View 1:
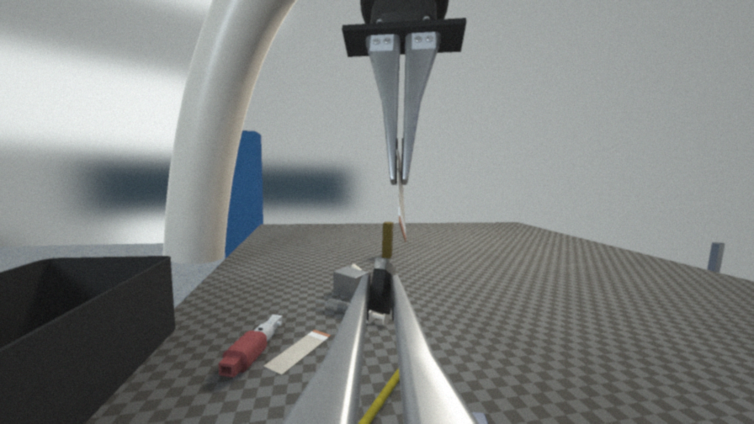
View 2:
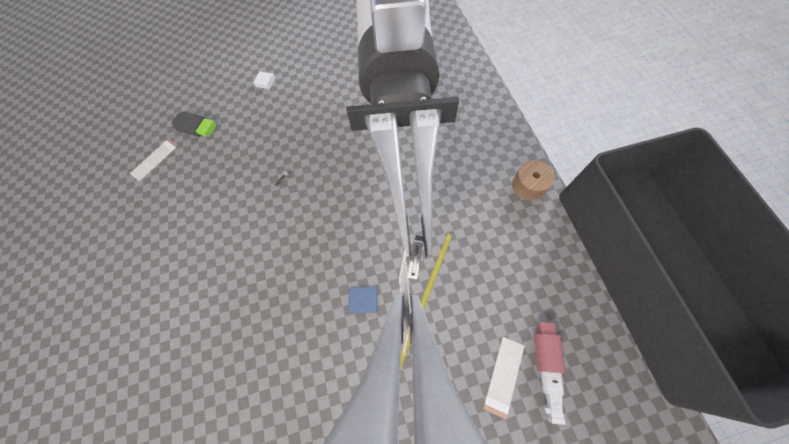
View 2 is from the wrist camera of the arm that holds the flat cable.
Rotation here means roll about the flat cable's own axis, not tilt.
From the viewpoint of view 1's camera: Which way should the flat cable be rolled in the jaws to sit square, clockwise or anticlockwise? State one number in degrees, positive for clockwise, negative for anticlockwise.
+9
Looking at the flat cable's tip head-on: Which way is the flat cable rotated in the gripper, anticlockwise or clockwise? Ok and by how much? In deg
9 deg anticlockwise
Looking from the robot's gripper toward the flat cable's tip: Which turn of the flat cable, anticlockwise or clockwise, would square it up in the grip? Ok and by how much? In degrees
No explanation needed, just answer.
9 deg anticlockwise
